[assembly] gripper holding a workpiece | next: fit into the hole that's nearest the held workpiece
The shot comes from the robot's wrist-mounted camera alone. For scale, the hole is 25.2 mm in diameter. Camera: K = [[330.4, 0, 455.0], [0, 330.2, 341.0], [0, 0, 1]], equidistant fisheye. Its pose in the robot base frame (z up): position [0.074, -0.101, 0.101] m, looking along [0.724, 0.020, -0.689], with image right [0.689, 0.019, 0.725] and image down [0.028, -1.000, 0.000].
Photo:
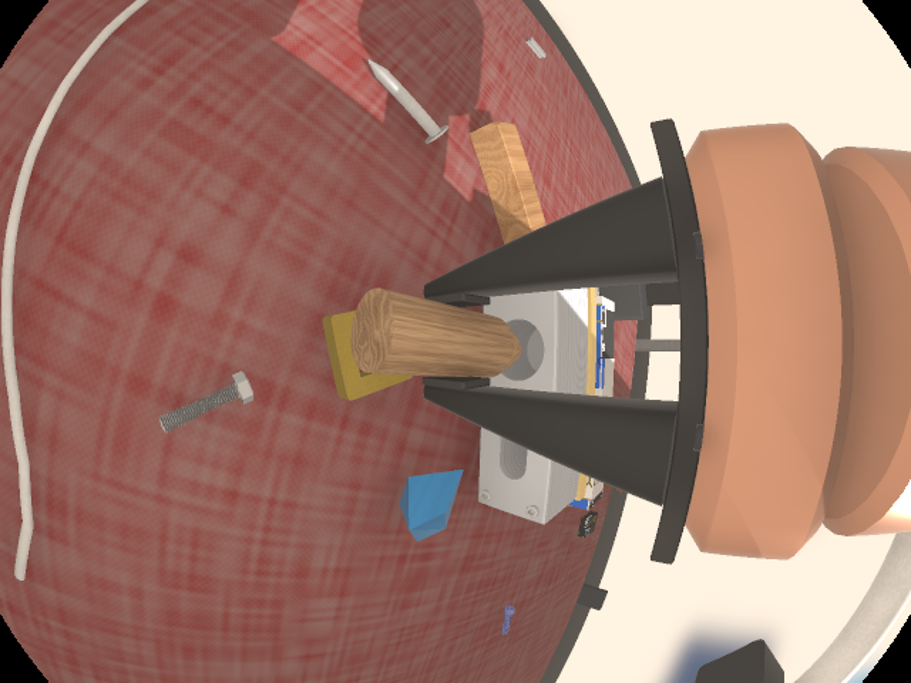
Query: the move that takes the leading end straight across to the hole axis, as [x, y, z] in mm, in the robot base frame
[0.0, 0.0, -1.7]
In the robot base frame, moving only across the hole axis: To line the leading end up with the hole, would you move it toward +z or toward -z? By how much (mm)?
-z, 1.7 mm
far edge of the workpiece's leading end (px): [498, 349]
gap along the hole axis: 7.9 mm
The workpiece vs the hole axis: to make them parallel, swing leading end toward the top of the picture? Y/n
yes
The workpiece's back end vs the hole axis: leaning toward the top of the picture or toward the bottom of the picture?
up
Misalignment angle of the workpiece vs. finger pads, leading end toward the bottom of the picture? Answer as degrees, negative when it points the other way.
6
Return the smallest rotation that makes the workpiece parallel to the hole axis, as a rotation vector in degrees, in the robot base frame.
[0, 1, 4]
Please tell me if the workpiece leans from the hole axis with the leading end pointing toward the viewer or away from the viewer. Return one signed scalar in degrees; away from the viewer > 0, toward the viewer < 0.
-1
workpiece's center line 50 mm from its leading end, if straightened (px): [405, 348]
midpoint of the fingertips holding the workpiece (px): [436, 341]
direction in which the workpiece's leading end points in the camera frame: [0.70, 0.10, 0.70]
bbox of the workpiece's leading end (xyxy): [498, 336, 521, 363]
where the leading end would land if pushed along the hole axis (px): [520, 350]
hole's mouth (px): [517, 350]
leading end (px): [509, 349]
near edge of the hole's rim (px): [544, 350]
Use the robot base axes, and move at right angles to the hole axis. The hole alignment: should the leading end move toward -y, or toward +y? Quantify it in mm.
0.0 mm
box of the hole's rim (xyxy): [492, 319, 544, 380]
